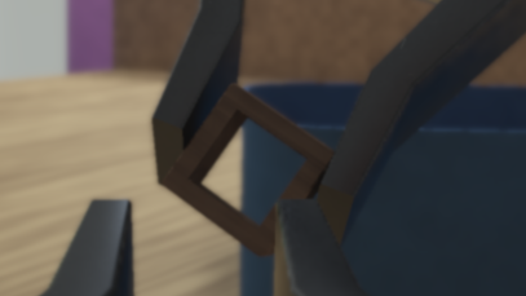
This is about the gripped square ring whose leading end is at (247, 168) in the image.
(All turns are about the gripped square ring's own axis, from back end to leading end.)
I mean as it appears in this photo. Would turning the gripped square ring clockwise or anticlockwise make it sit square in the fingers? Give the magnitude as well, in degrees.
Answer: Anticlockwise, 14°

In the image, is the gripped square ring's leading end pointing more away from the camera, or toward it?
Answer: Toward
